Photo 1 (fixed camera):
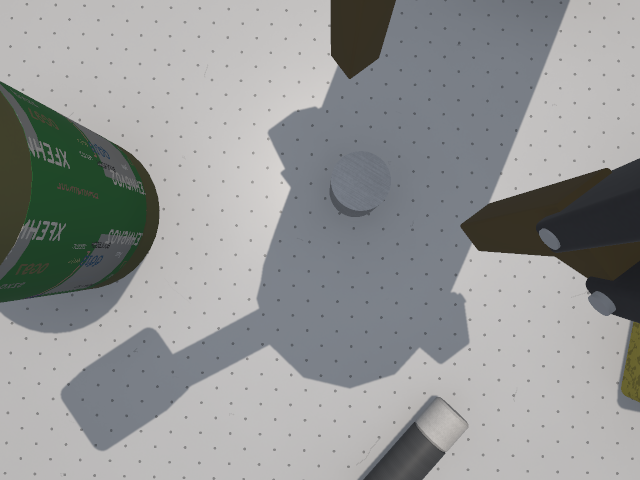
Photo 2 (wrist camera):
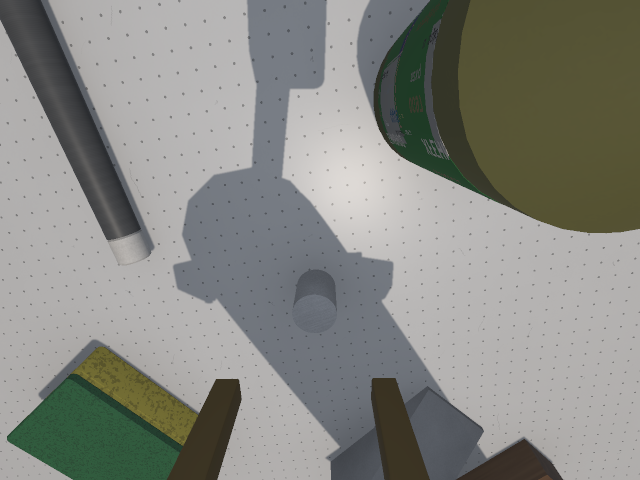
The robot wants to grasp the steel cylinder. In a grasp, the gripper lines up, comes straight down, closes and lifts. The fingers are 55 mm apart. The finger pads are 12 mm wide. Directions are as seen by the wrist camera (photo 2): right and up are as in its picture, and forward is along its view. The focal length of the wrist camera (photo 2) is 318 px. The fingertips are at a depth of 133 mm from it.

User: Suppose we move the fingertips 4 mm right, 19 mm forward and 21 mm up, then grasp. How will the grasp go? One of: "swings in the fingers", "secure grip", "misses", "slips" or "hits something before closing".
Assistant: misses
